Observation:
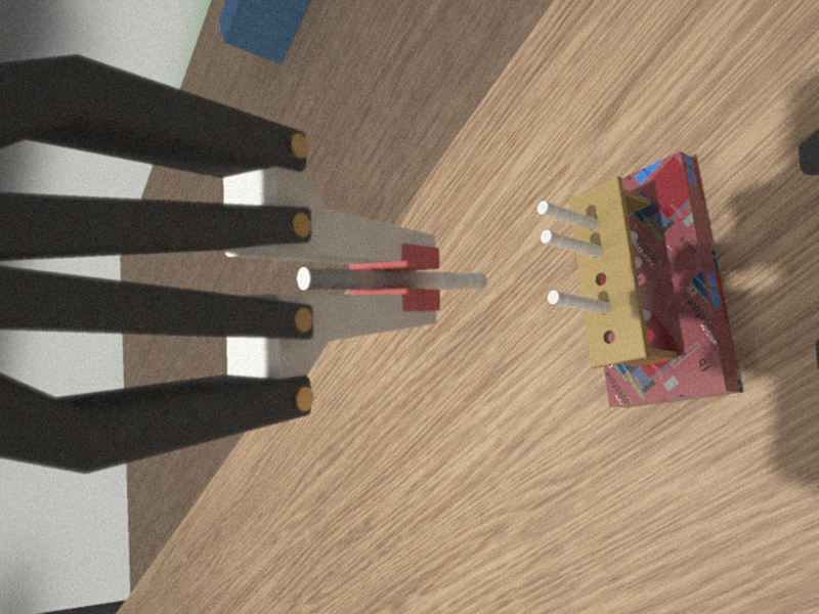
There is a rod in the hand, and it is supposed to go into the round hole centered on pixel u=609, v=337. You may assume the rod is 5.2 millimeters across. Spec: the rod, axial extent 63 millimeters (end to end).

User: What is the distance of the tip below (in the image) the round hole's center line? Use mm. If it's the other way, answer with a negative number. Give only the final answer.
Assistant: -11.2

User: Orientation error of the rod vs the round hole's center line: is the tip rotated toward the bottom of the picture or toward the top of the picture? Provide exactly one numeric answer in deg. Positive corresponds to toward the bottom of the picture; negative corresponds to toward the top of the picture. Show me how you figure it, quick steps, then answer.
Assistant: Tip at (481,281)
50 mm back along its center line: (347,279)
If it were straight, that would be at (337,252)
The difference has a component of 25.2 px toward the bottom of the picture
At about 4.0 px/mm, that's 25.2 / 4.0 = 6.3 mm
Its rear end leans asin(6.3 / 50) = 7° that way, so its tip points toward the top of the picture
Answer: -7

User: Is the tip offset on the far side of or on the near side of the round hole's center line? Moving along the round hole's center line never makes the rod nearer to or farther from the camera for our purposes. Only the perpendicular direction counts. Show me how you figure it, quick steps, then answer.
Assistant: Tip at (481,281), round hole at (609,337)
Gap along the axis ≈ 89.4 mm
Pushed straight in, it lands at (647,315)
Its miss has a component of 33.4 px to the near side
Scale that way ≈ 2.2 px/mm
Offset = 33.4 / 2.2 = 15.2 mm
Answer: Near side

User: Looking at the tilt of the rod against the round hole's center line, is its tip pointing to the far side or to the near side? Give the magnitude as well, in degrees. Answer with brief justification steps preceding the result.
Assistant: Tip at (481,281)
50 mm back along its center line: (347,279)
If it were straight, that would be at (337,252)
The difference has a component of 12.2 px to the near side
At about 1.95 px/mm, that's 12.2 / 1.95 = 6.3 mm
Its rear end leans asin(6.3 / 50) = 7° that way, so its tip points to the far side
Answer: Far side, 7°

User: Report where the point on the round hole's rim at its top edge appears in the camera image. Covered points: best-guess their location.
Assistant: (610,330)

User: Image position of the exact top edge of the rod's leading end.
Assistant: (481,272)

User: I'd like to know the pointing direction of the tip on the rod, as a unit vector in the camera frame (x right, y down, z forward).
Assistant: [0.74, -0.02, 0.67]

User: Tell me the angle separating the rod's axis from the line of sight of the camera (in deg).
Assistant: 41°

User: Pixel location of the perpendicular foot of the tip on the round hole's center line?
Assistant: (443,311)
